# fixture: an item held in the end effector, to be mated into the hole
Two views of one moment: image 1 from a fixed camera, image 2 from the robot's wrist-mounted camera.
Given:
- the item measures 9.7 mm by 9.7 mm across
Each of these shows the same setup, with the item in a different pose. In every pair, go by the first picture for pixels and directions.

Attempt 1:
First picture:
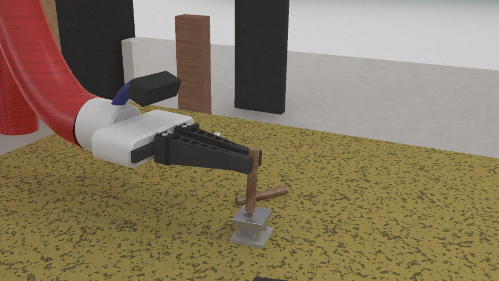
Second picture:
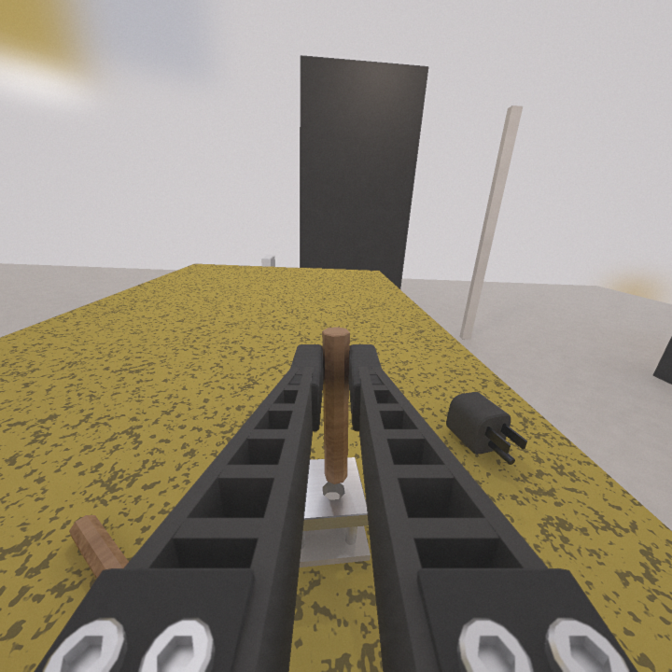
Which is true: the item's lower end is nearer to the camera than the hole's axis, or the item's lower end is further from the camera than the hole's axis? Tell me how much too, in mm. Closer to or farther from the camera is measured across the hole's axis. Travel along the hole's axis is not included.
Nearer, 1.8 mm
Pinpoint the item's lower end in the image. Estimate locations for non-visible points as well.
(250, 211)
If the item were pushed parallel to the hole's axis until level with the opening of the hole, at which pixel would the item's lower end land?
(250, 216)
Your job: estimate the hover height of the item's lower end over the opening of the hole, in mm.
5.9 mm

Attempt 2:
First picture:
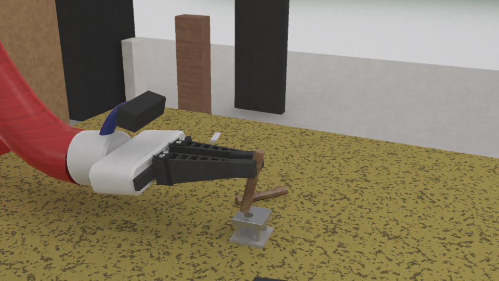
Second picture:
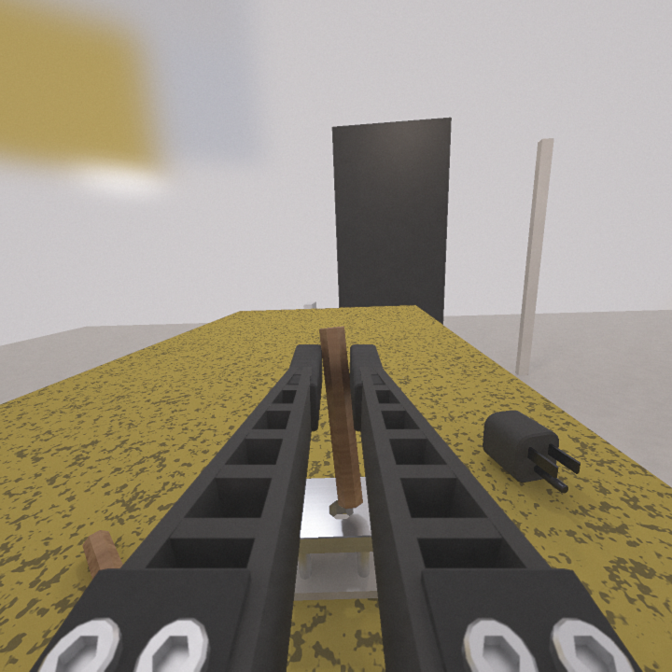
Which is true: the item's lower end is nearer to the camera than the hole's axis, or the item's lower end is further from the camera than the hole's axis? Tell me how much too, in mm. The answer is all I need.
Nearer, 2.7 mm
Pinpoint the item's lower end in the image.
(244, 211)
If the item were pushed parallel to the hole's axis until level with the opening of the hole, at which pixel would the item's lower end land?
(244, 216)
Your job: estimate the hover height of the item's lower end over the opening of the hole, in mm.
6.0 mm

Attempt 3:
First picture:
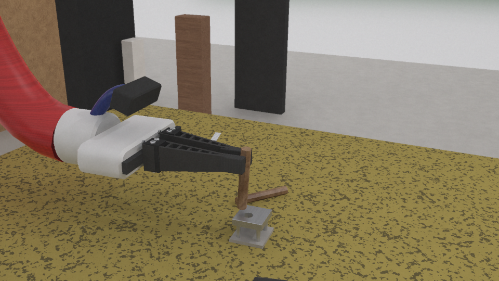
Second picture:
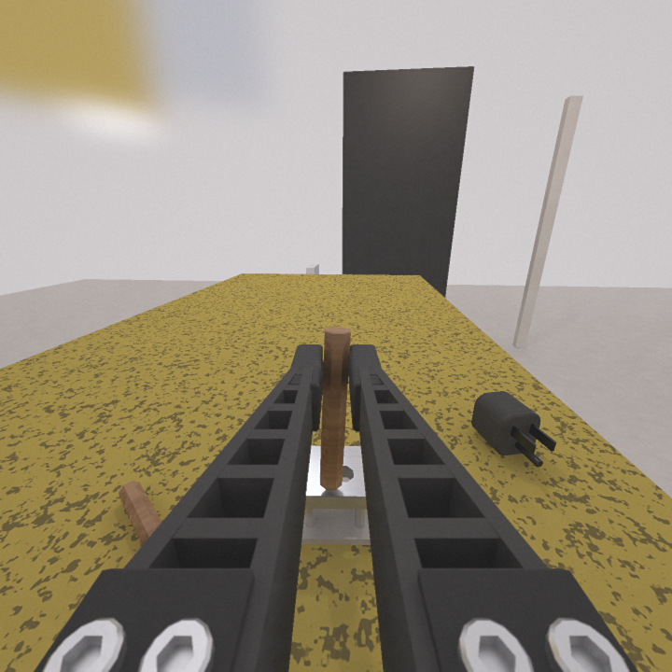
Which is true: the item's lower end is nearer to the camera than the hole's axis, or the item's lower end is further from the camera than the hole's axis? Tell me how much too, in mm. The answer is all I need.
Further, 8.4 mm
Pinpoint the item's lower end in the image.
(241, 207)
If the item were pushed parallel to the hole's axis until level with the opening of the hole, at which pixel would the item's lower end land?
(241, 211)
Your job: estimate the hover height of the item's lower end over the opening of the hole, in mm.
4.3 mm

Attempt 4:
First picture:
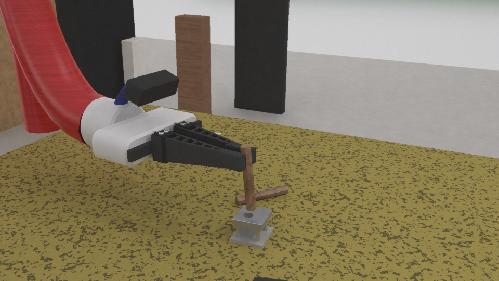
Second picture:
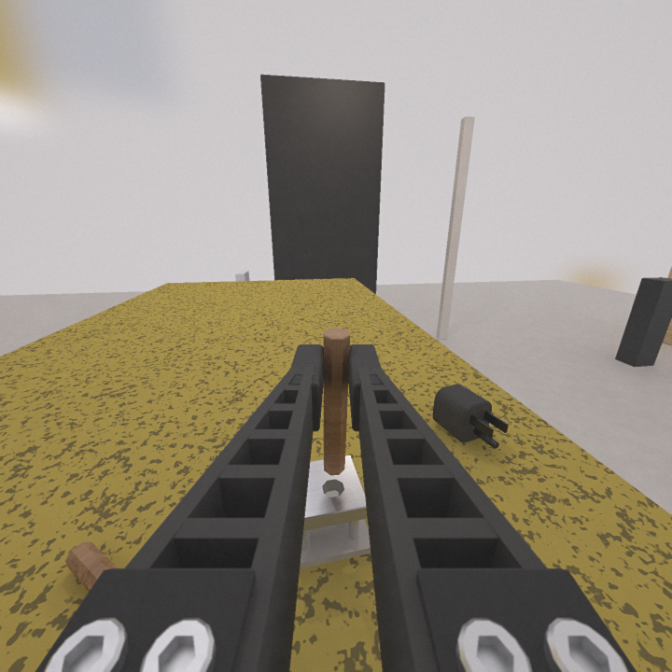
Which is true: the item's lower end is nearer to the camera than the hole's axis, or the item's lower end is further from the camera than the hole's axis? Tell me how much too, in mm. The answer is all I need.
Nearer, 2.3 mm
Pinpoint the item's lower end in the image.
(251, 208)
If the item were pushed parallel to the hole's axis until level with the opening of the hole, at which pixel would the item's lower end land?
(251, 216)
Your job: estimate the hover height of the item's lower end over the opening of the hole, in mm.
8.6 mm

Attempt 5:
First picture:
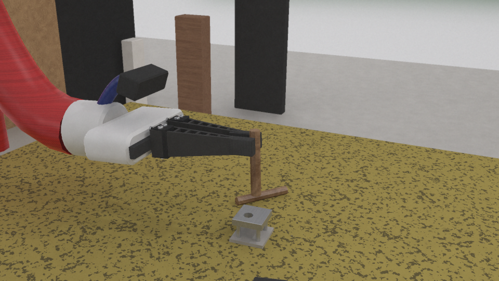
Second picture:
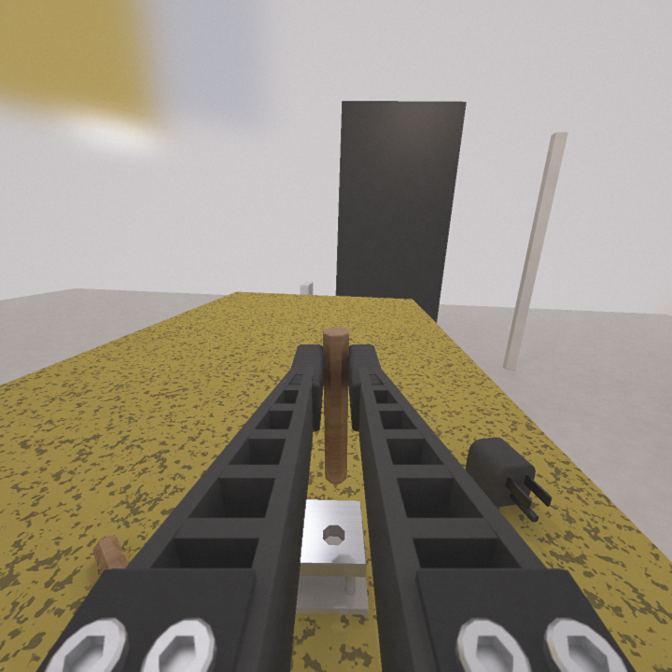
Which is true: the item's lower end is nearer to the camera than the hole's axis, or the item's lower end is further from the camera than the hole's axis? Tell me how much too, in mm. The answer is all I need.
Nearer, 2.8 mm
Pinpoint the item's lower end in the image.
(256, 194)
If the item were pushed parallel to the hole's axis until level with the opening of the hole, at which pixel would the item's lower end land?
(255, 216)
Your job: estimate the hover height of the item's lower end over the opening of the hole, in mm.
25.1 mm
